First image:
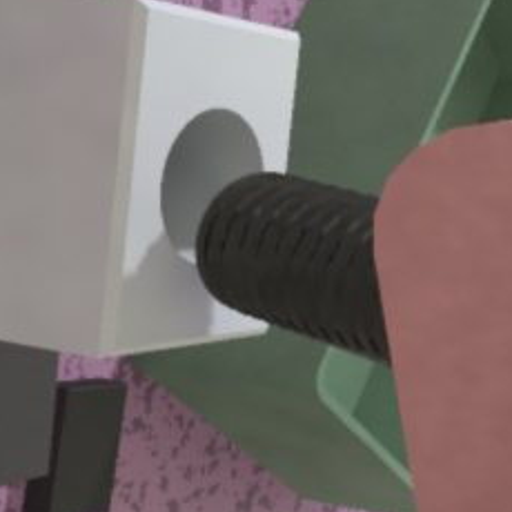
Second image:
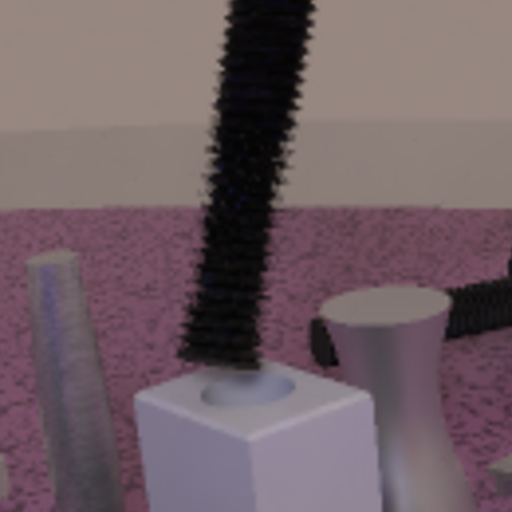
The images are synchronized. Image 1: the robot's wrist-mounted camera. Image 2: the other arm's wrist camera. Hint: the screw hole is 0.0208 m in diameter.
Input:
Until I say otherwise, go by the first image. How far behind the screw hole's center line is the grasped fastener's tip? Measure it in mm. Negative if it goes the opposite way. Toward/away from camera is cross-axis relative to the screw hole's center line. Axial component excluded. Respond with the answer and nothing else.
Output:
3.2
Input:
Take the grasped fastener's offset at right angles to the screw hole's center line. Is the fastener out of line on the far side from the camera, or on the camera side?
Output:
On the far side from the camera, 3.2 mm.
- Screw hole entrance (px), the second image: (247, 390)
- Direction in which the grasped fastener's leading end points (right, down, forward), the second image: [-0.15, 0.96, 0.24]
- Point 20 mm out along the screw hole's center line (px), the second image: (237, 302)
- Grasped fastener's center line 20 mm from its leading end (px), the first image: (361, 273)
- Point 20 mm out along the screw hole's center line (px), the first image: (354, 210)
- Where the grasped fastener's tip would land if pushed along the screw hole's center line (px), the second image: (221, 387)
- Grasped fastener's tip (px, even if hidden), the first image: (260, 242)
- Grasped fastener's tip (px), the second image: (218, 363)
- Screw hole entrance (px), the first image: (214, 186)
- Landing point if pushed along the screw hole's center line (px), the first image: (221, 235)
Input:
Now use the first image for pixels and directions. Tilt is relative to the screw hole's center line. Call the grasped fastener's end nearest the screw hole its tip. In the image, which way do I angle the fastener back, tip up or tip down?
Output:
Tip down
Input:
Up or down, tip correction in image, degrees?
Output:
Down 5°
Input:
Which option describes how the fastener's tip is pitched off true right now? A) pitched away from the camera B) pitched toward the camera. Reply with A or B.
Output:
A
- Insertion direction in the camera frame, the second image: [0.09, 0.87, 0.48]
